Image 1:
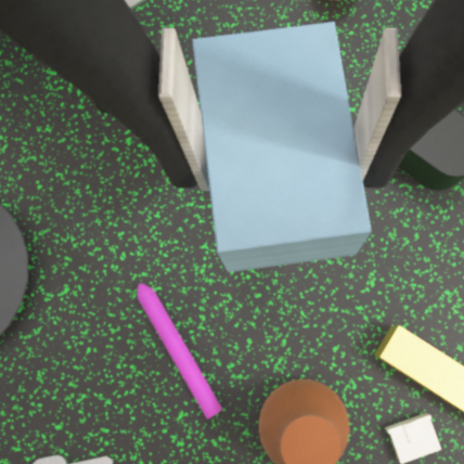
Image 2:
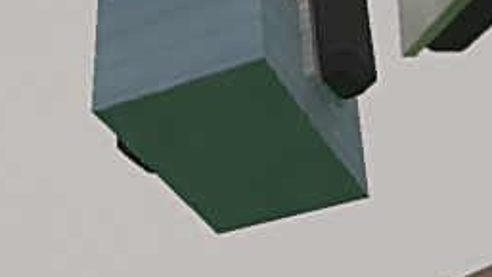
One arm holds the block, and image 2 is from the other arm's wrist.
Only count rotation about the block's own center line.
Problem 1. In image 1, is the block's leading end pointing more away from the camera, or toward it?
away
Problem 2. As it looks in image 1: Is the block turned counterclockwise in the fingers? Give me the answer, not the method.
yes
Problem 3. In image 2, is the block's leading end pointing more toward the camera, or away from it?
toward
